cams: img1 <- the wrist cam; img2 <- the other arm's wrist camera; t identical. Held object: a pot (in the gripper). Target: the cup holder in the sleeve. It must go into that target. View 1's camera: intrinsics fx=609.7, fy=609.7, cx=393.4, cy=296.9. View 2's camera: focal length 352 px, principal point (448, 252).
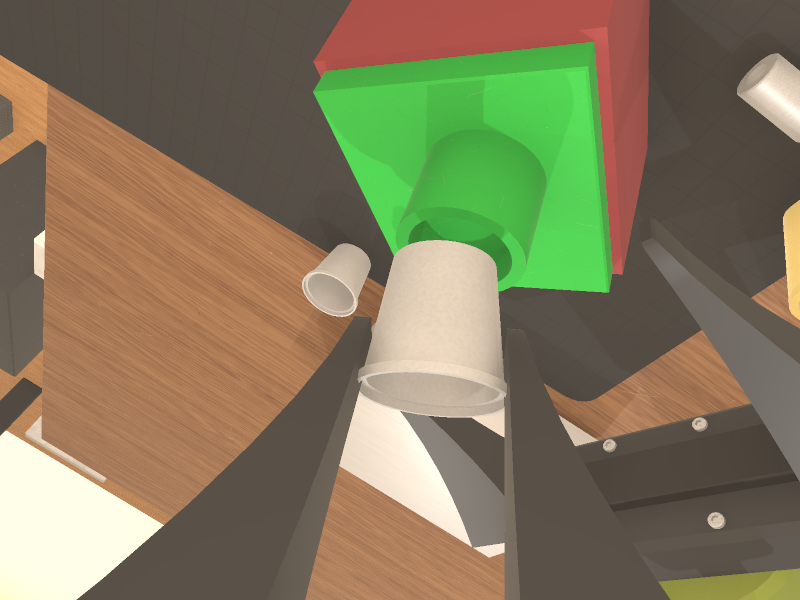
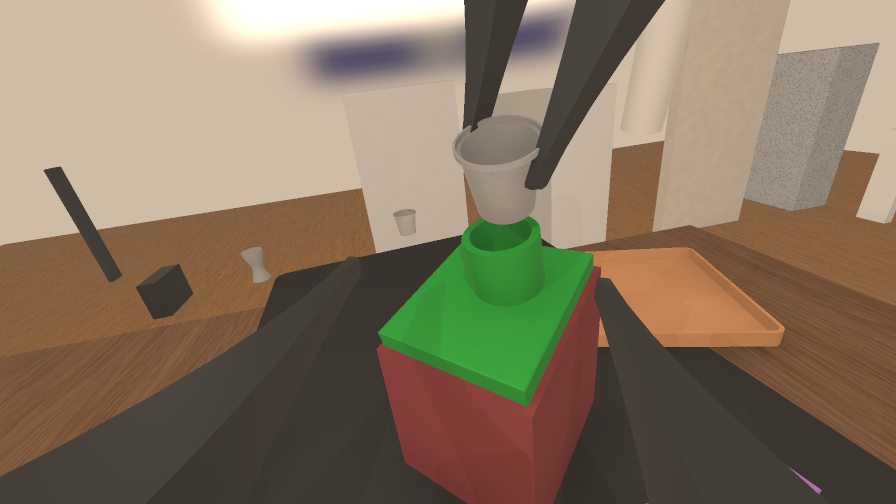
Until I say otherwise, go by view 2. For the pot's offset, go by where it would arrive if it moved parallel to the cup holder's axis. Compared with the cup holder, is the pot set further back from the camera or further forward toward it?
Further back
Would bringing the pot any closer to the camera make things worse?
No
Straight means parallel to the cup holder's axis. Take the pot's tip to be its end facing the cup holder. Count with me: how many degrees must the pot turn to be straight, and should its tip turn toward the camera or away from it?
13.4 degrees, toward the camera.
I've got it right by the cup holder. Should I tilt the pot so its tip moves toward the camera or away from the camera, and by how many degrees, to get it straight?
Tip toward the camera, 13.4°
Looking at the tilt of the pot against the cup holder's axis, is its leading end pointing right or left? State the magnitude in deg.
1.2° left
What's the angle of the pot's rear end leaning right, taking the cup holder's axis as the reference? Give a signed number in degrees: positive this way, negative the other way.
1.2
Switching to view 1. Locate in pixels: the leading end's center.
(444, 266)
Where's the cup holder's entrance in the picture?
(459, 253)
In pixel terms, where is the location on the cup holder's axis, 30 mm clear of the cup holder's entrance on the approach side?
(423, 359)
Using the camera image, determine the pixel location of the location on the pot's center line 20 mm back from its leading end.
(436, 349)
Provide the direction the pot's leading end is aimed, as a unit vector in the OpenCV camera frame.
[0.12, -0.90, 0.41]
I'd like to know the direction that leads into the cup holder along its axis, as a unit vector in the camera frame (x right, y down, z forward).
[0.31, -0.80, 0.51]
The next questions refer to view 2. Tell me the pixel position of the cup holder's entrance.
(499, 232)
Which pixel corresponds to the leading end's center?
(505, 204)
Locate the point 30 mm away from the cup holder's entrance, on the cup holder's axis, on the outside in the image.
(488, 164)
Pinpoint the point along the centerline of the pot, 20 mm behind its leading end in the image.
(501, 163)
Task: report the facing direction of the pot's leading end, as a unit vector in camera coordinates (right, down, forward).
[0.21, 0.66, 0.72]
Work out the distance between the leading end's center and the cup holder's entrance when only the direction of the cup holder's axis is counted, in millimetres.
10
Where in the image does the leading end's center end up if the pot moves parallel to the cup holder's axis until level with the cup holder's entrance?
(508, 224)
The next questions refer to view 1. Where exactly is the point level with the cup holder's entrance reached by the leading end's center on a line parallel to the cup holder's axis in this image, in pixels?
(455, 234)
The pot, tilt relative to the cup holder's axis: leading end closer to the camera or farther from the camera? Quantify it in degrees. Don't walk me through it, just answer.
6.4° closer
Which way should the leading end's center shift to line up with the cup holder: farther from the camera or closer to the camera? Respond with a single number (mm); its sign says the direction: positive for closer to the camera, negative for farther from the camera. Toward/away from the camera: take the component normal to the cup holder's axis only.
-7
